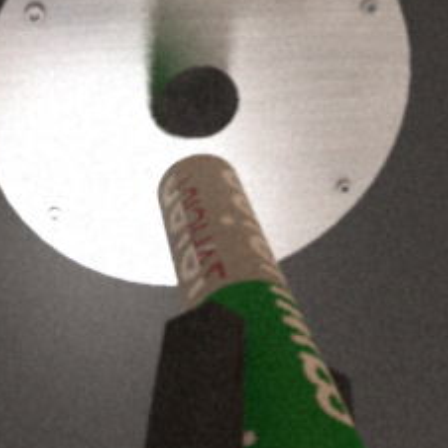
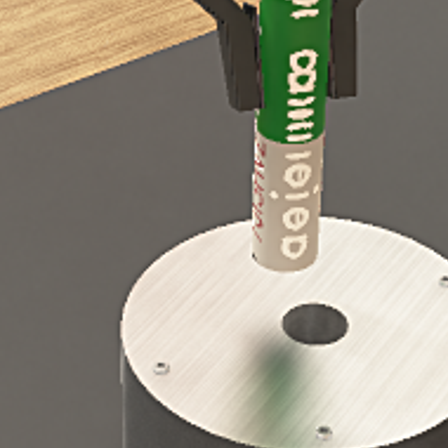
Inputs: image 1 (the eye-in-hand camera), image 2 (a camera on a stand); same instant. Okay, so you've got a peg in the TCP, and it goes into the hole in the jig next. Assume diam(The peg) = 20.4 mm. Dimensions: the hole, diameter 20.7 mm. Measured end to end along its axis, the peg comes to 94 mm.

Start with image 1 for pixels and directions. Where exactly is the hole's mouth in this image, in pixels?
[199, 103]
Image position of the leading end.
[198, 190]
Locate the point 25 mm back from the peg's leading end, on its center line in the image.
[219, 253]
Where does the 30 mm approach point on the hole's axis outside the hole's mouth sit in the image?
[223, 160]
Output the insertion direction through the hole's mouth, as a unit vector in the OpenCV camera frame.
[-0.36, -0.54, 0.76]
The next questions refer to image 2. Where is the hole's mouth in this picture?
[315, 324]
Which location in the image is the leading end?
[284, 252]
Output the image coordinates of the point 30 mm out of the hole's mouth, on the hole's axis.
[319, 244]
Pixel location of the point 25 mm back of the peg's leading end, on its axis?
[287, 184]
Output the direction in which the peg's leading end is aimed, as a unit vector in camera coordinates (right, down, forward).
[-0.04, 0.87, 0.49]
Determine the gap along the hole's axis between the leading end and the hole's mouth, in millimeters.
19.7
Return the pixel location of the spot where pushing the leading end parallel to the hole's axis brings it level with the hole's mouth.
[282, 303]
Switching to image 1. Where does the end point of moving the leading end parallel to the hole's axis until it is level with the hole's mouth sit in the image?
[185, 151]
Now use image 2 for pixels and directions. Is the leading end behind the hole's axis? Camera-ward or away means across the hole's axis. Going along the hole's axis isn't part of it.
yes
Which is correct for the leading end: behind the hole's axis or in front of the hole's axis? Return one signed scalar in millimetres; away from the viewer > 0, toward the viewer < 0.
9.3
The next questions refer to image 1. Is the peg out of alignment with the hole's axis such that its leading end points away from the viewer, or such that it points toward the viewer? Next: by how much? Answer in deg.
0.0 degrees
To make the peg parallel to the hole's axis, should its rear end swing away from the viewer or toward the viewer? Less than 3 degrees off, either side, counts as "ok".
ok
